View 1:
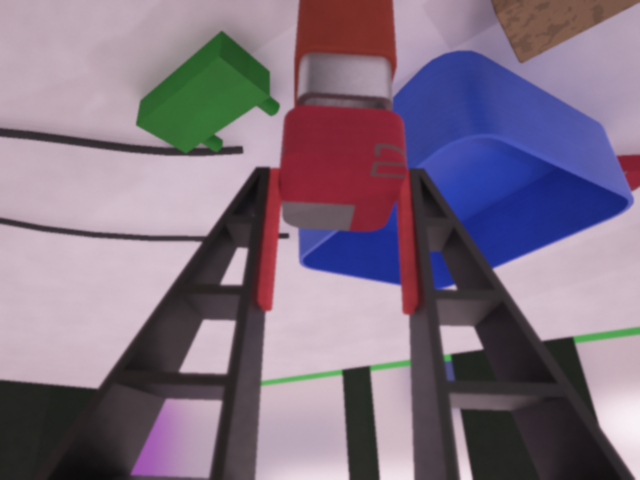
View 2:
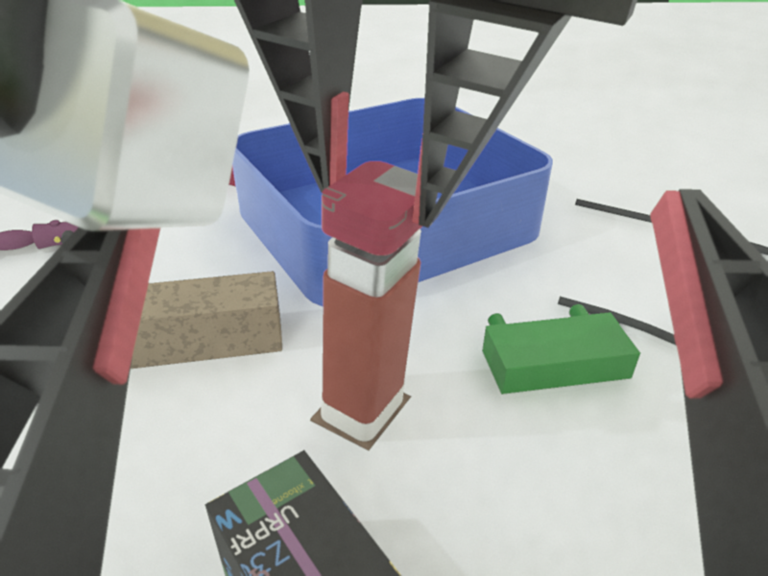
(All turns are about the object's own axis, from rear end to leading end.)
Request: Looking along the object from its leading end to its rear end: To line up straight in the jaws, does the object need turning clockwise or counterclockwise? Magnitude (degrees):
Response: clockwise, 5 degrees
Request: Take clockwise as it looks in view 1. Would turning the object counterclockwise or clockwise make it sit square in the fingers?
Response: counterclockwise
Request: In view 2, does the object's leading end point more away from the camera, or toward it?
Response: away
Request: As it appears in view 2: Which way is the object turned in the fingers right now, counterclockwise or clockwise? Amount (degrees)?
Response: clockwise, 5 degrees
